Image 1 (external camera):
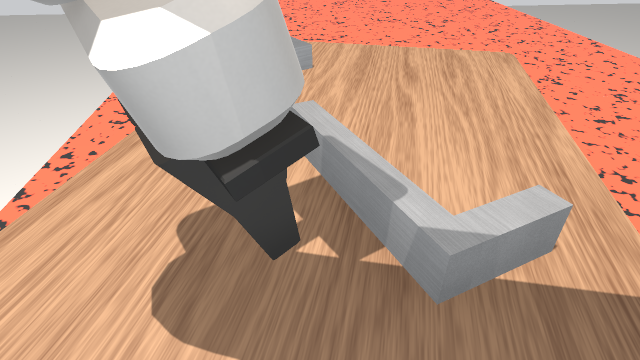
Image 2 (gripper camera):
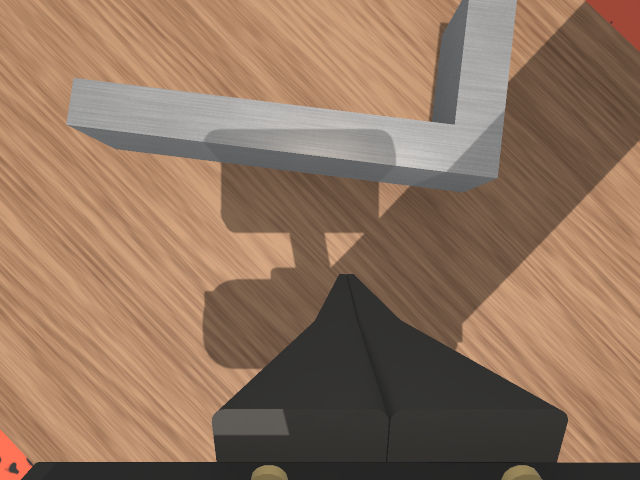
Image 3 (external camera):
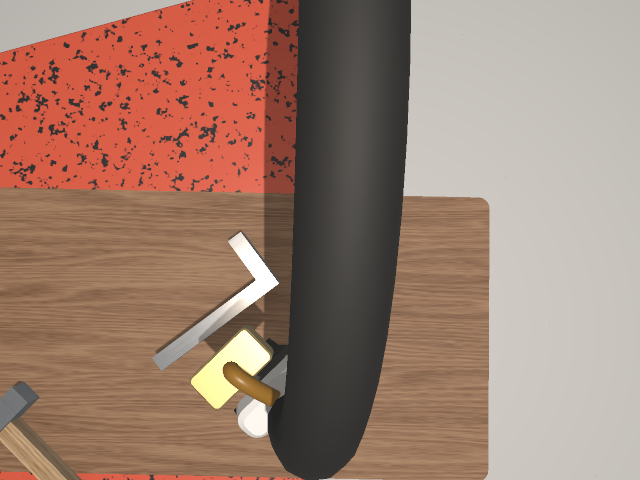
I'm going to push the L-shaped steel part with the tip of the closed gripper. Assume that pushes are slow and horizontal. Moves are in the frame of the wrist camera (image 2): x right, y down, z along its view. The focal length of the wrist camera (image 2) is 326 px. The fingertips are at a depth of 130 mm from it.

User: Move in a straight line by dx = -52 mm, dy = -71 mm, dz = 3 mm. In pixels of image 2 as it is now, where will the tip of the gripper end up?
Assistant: (217, 113)

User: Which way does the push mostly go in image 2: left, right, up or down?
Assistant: up

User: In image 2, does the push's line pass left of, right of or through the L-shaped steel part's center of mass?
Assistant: Left of it

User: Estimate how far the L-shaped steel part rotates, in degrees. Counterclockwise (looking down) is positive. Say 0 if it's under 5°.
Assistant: -14
